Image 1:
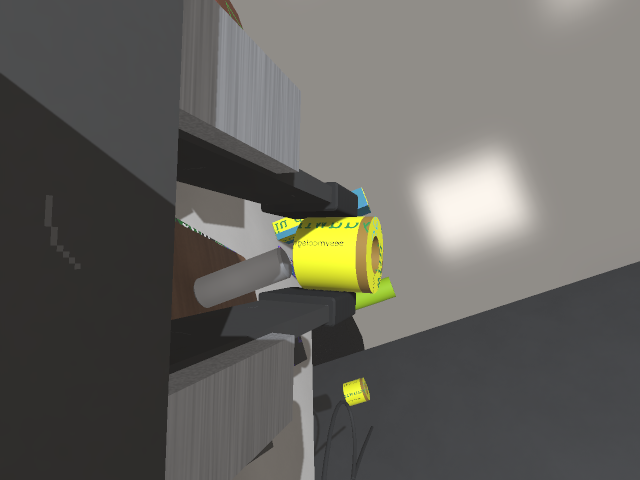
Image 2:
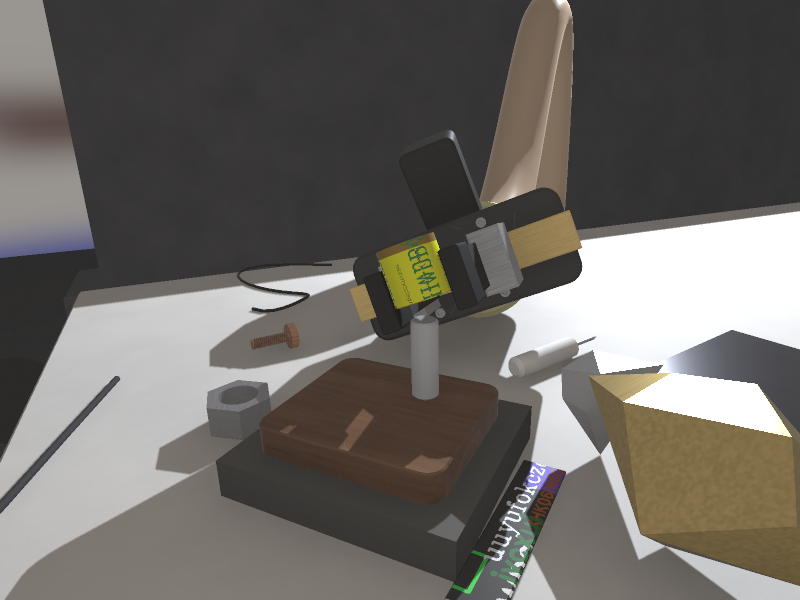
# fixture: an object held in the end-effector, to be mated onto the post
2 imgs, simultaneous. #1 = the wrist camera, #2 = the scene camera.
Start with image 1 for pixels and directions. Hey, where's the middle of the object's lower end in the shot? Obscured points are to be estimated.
x=307, y=253

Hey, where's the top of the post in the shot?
x=286, y=261

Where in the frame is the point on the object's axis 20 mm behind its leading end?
x=372, y=254

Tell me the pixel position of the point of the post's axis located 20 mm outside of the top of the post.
x=346, y=239

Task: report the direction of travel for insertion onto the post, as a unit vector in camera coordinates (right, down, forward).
[-0.92, 0.35, 0.15]

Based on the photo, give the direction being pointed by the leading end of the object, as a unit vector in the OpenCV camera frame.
[-0.93, -0.01, 0.36]

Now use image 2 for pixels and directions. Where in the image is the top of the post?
x=424, y=319

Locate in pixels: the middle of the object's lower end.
x=424, y=298

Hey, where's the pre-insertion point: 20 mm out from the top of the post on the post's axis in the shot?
x=423, y=265

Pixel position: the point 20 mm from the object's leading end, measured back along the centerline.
x=405, y=245

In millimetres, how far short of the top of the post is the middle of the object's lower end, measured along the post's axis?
7.5 mm

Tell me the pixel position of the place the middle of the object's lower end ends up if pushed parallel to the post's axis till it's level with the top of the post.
x=424, y=318

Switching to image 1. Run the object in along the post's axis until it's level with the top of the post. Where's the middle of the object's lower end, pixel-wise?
x=285, y=261

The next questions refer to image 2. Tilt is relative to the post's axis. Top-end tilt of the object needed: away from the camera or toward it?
The top end needs tilting 15° toward the camera.

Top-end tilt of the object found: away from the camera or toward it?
The top end is tilted 15° away from the camera.

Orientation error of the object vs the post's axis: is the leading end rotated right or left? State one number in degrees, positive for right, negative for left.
19

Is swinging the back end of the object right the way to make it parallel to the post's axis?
Yes
